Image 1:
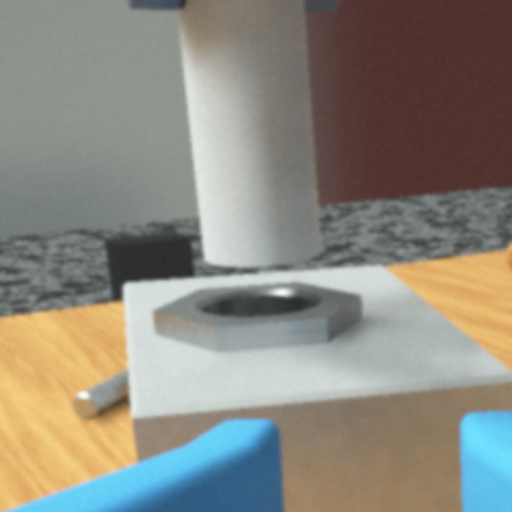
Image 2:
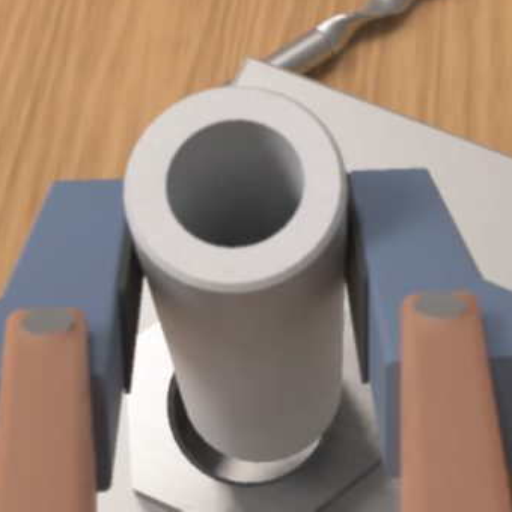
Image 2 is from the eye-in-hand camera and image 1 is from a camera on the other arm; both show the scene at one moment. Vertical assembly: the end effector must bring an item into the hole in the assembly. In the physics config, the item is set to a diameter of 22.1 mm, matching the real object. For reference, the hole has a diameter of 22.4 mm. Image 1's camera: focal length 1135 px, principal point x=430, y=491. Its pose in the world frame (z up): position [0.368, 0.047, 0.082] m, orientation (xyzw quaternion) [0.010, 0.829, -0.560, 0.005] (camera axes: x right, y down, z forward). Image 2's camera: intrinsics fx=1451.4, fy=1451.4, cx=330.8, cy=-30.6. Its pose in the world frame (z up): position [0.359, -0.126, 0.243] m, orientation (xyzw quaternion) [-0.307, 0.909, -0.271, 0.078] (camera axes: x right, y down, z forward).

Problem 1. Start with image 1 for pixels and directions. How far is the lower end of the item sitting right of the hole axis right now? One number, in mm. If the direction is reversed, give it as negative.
+1.5

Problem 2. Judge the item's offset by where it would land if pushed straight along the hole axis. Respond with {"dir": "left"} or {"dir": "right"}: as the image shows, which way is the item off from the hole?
{"dir": "right"}

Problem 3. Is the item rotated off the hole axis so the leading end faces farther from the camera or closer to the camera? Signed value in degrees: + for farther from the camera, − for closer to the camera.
+1

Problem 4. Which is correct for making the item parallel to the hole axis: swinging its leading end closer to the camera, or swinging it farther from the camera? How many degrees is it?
1° closer

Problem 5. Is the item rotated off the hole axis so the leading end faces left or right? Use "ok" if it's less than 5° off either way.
ok

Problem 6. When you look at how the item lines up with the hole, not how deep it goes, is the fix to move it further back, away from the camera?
No

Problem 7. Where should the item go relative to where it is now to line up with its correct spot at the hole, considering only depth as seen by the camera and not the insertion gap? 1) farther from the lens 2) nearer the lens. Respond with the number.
2
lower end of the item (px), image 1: x=263, y=254
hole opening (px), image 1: x=259, y=302
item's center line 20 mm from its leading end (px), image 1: x=253, y=146
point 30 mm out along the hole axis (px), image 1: x=246, y=141
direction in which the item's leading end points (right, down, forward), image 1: [0.03, 0.92, 0.40]
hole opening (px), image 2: x=251, y=399
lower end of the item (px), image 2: x=262, y=380
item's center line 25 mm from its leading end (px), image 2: x=254, y=321
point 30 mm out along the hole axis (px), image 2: x=246, y=330
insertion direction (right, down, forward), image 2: [-0.02, 0.54, 0.84]
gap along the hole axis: 9.0 mm
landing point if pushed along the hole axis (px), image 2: x=263, y=399
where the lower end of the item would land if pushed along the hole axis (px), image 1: x=266, y=301
